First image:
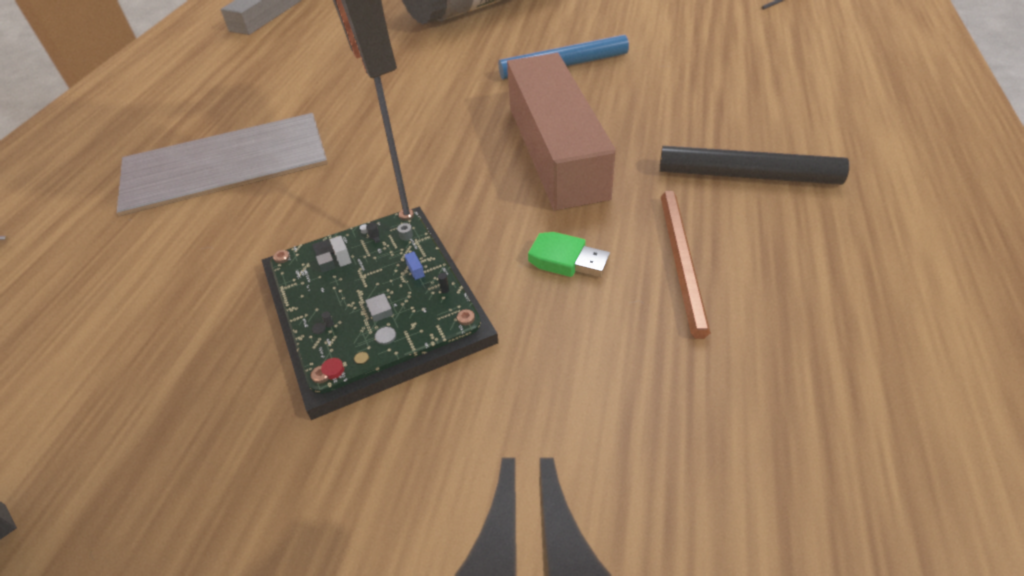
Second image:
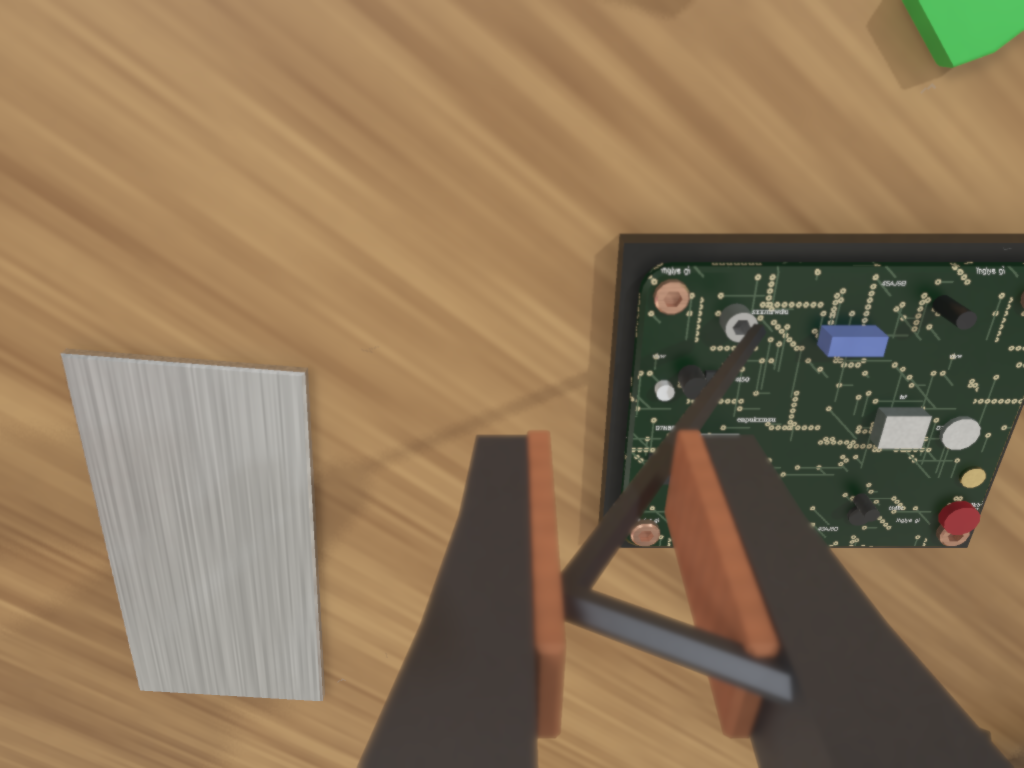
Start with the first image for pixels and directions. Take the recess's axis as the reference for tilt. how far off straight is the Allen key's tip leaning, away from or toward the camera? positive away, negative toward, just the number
-29°

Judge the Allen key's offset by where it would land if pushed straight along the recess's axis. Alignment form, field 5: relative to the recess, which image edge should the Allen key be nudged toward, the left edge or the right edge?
Left edge
